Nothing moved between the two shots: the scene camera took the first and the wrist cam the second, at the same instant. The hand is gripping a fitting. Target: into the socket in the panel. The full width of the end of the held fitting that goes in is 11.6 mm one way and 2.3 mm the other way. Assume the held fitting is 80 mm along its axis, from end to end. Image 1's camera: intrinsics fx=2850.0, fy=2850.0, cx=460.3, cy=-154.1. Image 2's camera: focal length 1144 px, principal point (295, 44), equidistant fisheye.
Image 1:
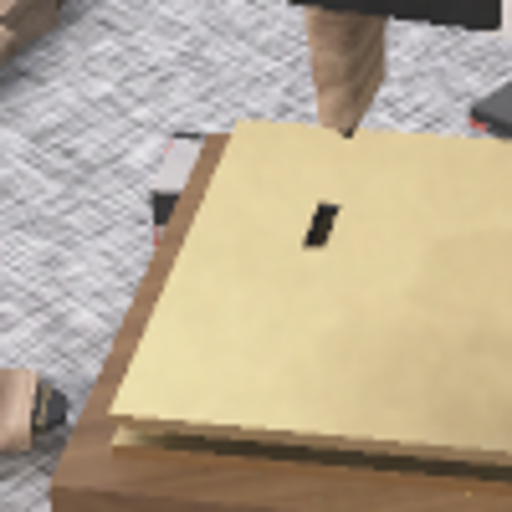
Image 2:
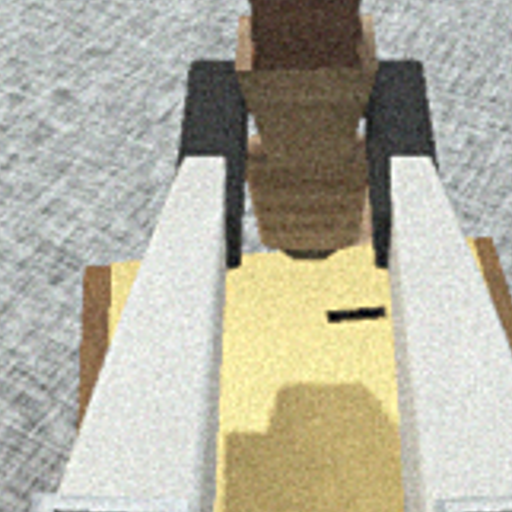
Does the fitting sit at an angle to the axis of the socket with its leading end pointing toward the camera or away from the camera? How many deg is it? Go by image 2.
away, 0.1 degrees
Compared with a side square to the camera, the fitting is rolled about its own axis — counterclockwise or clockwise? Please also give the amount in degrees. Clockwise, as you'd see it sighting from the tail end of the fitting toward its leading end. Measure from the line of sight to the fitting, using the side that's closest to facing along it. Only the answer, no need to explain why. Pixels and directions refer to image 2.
clockwise, 0.1 degrees
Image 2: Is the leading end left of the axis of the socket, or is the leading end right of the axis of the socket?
left
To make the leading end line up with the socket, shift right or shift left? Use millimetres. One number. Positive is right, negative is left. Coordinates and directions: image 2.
9.9
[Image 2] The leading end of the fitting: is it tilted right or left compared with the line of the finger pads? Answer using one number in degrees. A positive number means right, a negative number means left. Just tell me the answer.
1.1
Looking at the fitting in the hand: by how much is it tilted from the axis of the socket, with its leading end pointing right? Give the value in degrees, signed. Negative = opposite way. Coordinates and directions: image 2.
1.0
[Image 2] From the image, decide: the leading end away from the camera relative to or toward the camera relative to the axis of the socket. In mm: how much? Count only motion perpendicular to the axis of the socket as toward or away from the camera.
toward, 9.9 mm
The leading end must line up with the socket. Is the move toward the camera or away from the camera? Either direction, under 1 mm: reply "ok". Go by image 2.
away
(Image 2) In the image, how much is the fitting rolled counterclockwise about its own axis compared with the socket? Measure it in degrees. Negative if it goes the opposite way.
-5.9
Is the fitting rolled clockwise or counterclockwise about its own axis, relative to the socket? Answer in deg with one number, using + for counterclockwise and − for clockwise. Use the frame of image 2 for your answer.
-5.9
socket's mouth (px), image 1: (321, 225)
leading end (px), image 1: (353, 128)
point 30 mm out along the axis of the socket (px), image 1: (315, 67)
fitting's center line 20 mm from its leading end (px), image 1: (349, 17)
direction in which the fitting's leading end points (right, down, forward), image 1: [0.02, 0.89, 0.46]
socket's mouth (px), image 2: (356, 314)
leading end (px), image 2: (309, 258)
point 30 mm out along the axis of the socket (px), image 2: (361, 211)
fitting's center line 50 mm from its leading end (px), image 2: (306, 41)
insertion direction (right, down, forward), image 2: [0.00, 0.83, 0.56]
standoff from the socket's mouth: 26.4 mm
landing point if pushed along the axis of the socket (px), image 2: (308, 348)
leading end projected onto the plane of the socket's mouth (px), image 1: (358, 269)
